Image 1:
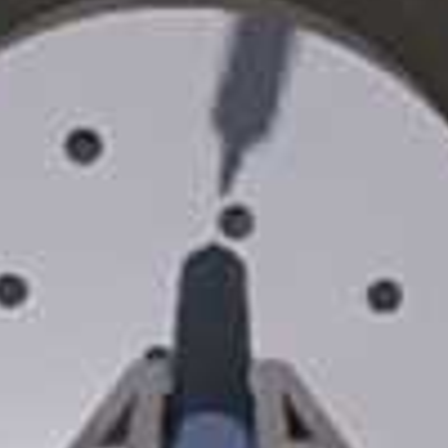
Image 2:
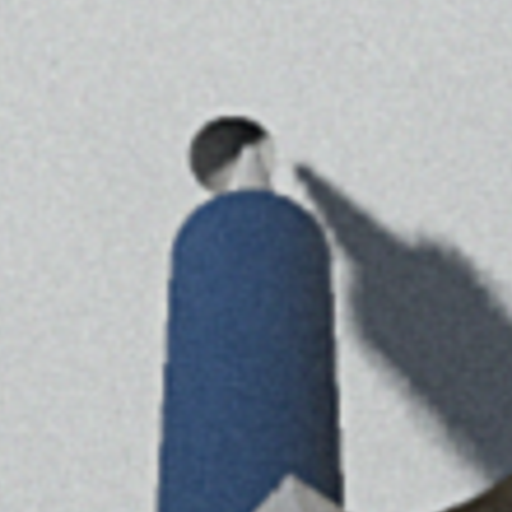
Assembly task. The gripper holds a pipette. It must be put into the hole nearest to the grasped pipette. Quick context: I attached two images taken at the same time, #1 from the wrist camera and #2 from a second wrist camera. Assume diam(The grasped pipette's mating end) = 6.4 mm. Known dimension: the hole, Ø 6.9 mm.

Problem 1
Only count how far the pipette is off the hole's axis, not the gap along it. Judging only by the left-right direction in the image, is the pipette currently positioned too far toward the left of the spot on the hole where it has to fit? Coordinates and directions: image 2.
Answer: No
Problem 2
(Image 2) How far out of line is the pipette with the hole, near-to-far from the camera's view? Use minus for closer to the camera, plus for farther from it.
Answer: -3.8 mm
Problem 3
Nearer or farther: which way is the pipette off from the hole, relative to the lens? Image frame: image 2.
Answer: Nearer
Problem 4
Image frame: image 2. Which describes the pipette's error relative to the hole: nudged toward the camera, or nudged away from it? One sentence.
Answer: It's nudged toward the camera.
